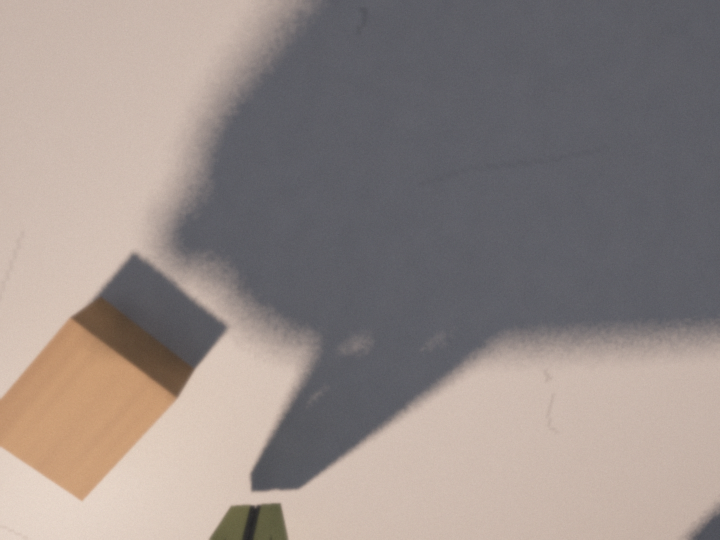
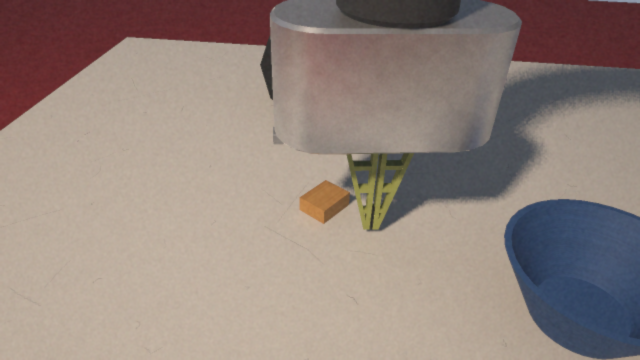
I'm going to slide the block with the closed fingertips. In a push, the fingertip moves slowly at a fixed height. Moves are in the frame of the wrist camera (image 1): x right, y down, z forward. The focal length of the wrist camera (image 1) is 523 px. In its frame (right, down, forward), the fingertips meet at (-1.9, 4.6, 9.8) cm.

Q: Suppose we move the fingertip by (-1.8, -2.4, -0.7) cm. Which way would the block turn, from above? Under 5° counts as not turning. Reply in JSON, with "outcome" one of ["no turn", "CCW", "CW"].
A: {"outcome": "CCW"}
